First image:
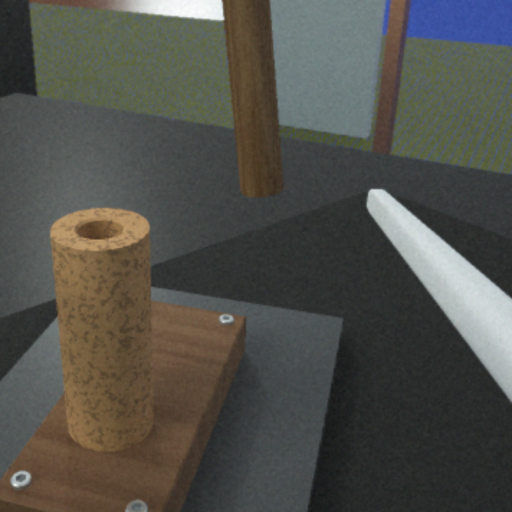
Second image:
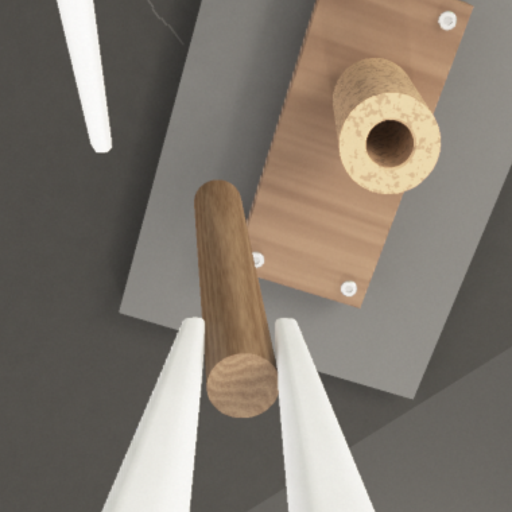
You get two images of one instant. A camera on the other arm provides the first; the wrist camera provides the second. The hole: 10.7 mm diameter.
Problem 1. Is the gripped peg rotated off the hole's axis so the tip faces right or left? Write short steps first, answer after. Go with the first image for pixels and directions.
Tip at [262, 189]
30 mm back along its center line: [251, 66]
If it were straight, that would be at [268, 66]
The difference has a component of 16.5 px left
At about 4.42 px/mm, that's 16.5 / 4.42 = 3.7 mm
Its back end leans asin(3.7 / 30) = 7° that way, so its tip points right
Answer: Right

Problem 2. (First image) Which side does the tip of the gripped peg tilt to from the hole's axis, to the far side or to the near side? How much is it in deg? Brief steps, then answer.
If it were straight, the gripped peg would be seen about 68° from end-on
It's seen about 69° from end-on
Its back end leans 69 - 68 = 1° to the far side, so its tip points to the near side
Answer: 1° to the near side

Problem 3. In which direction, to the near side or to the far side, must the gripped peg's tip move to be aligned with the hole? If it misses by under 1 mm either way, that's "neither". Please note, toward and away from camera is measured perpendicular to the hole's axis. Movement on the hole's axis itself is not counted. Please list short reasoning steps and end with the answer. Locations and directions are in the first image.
The first image: tip at [262, 189], hole at [100, 227]
The second image: tip at [217, 202], hole at [389, 144]
Let g be the gap along the axis, d the offset away from the first image's camera, and s the offset to the right in the first image
s ≈ 38.1 mm
In the first image it looks 7.2 mm out along the axis: 0.9 g + 0.43 d - 0.06 s = 7.2
In the second image it looks -2.1 mm out along the axis: 0.23 g + 0.9 d - 0.37 s = -2.1
Solving: g = 4.8 mm, d = 12.1 mm
Answer: Near side

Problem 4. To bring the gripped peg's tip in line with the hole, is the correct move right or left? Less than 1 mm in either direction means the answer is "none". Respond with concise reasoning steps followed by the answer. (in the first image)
Tip at [262, 189], hole at [100, 227]
Gap along the axis ≈ 4.6 mm
Pushed straight in, it lands at [261, 206]
Its miss has a component of 160.6 px right
Scale that way ≈ 4.21 px/mm
Offset = 160.6 / 4.21 = 38.1 mm
Answer: Left

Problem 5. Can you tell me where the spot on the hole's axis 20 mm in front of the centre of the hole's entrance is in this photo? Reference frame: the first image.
[95, 145]

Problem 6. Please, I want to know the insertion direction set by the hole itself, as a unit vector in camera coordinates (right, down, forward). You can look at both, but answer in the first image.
[-0.01, 0.91, 0.41]

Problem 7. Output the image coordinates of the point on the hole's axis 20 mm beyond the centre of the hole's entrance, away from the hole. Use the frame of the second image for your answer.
[397, 165]

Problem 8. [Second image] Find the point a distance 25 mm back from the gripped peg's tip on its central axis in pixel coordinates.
[223, 240]

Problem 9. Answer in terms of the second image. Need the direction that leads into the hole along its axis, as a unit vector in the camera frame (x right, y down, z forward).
[0.00, -0.41, 0.91]

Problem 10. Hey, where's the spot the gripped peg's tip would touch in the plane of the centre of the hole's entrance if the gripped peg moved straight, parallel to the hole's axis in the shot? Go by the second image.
[219, 197]

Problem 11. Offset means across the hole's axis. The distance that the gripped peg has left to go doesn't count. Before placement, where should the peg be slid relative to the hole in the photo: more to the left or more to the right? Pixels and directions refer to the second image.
It should be slid more to the right.

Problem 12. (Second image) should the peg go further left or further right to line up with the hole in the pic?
further right
